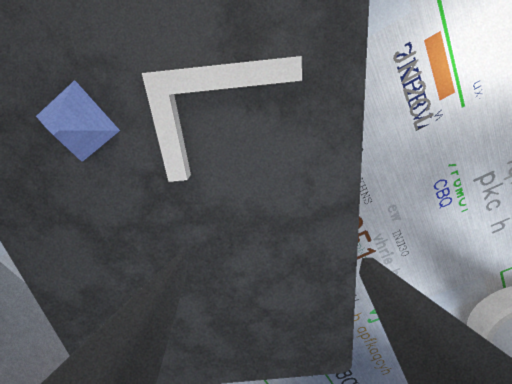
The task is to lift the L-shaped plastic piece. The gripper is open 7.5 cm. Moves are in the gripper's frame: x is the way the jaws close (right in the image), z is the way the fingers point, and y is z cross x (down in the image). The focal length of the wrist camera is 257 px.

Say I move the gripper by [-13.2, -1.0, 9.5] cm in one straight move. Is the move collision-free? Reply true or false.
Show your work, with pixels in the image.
Path of the gripper's tip: [273, 265] to [87, 170]
Height above the table: 11.6 cm to 2.1 cm
Nothing is in the way.
Answer: true
